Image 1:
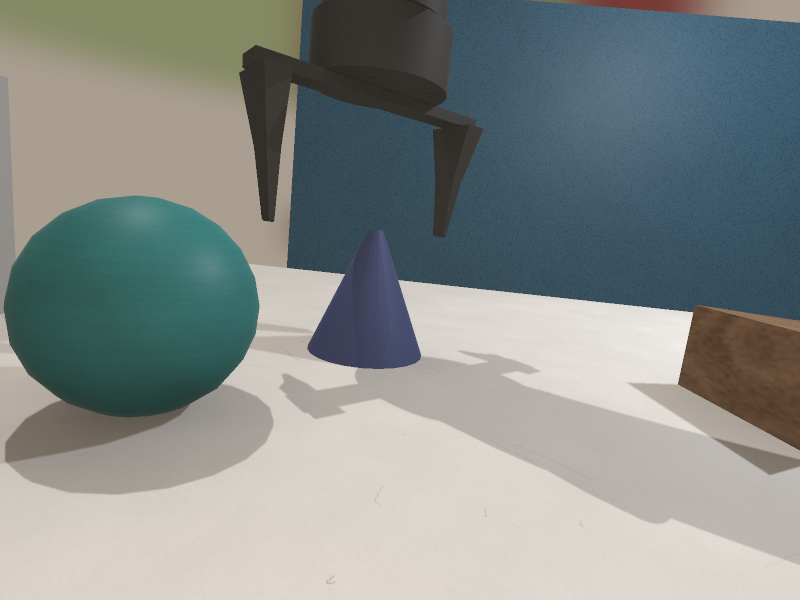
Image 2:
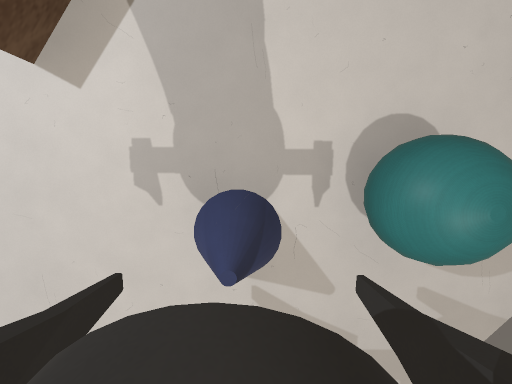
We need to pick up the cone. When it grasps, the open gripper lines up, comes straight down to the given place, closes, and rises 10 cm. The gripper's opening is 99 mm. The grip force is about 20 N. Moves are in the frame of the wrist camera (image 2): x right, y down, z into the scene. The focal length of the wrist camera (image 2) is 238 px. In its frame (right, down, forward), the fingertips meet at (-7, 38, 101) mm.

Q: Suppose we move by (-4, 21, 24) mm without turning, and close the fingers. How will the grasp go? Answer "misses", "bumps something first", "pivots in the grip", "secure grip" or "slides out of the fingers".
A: misses

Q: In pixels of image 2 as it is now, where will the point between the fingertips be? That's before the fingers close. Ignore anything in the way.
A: (234, 303)
